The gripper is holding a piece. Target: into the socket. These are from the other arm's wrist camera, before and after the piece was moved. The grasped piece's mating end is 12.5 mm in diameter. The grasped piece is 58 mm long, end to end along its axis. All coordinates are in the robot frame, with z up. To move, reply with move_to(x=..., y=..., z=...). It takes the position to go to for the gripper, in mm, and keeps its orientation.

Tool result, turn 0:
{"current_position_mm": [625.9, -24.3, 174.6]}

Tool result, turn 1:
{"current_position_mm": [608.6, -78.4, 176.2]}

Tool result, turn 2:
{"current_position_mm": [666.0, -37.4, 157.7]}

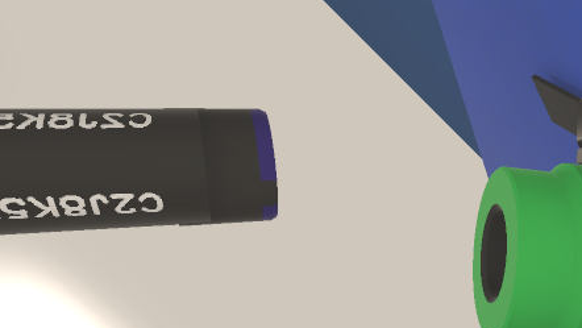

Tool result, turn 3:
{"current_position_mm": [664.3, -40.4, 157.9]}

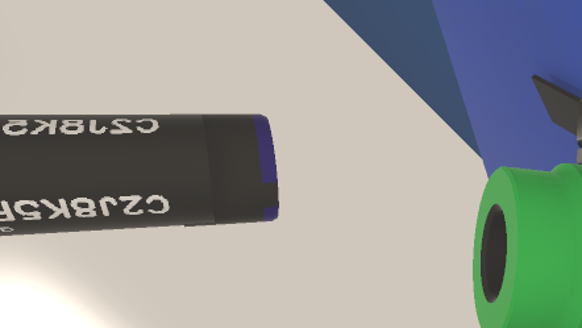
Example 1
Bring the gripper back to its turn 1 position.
move_to(x=608.6, y=-78.4, z=176.2)
